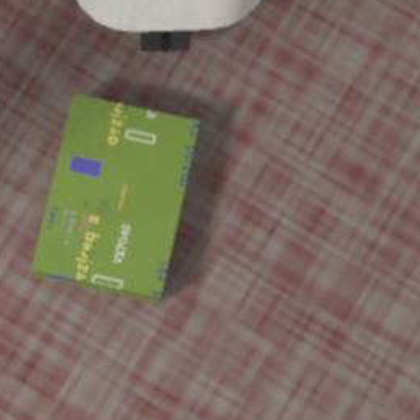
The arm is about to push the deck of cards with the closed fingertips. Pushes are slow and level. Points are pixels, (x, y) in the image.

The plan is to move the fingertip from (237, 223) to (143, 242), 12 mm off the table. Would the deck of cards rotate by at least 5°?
Yes.
